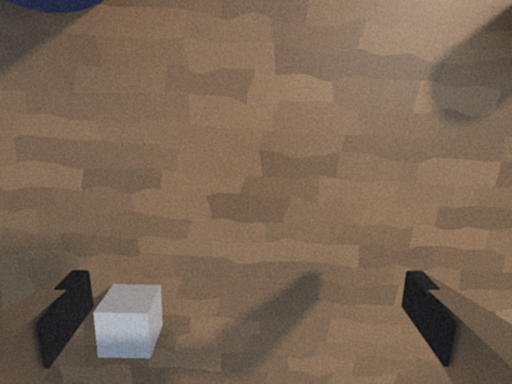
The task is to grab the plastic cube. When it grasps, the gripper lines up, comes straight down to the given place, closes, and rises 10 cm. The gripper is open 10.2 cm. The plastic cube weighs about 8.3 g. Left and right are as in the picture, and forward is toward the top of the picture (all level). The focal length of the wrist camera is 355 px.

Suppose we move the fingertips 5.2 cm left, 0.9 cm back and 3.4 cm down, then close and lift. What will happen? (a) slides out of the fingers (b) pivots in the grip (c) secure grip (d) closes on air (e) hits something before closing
d

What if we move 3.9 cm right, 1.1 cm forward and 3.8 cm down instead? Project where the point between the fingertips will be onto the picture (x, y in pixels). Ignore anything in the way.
[341, 217]
